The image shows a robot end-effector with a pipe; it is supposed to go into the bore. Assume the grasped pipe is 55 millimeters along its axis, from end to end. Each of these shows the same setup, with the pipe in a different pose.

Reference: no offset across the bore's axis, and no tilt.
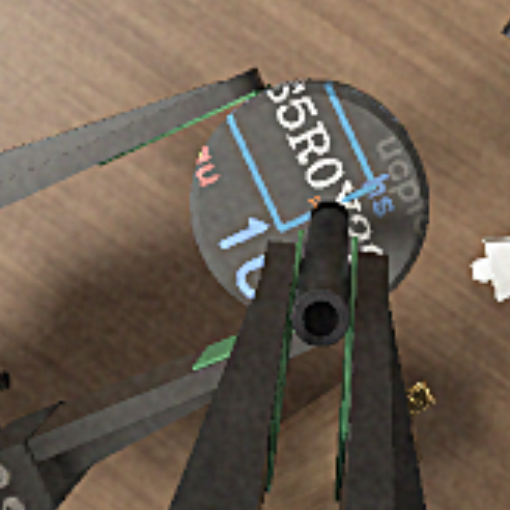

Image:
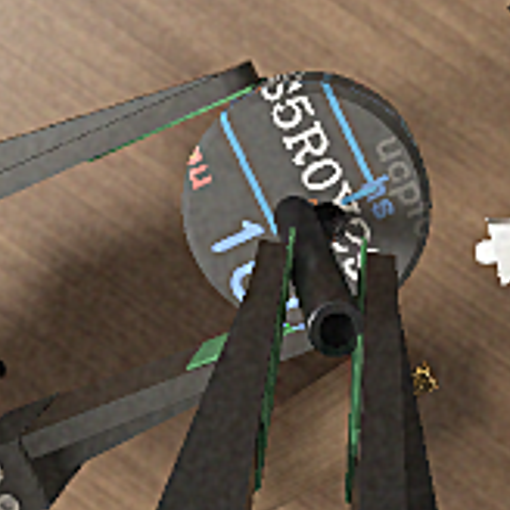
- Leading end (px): (293, 216)
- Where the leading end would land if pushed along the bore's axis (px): (294, 215)
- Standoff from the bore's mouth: 0.8 mm

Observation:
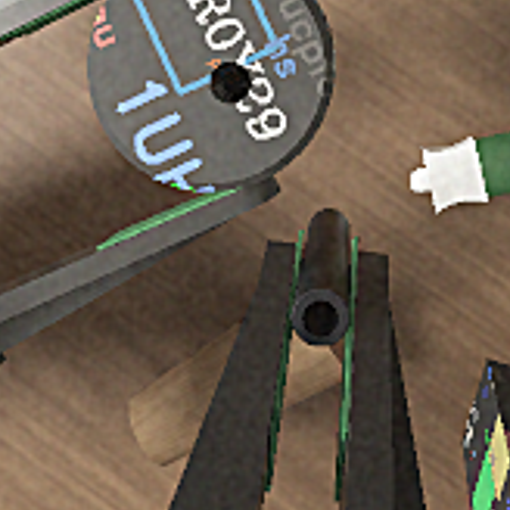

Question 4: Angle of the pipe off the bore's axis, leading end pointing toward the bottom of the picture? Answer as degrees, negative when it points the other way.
0
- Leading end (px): (328, 228)
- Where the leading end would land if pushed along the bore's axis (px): (329, 228)

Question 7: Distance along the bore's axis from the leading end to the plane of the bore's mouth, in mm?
Unclear from nearly end-on: roughly 0 to 8 mm. A side view would help.
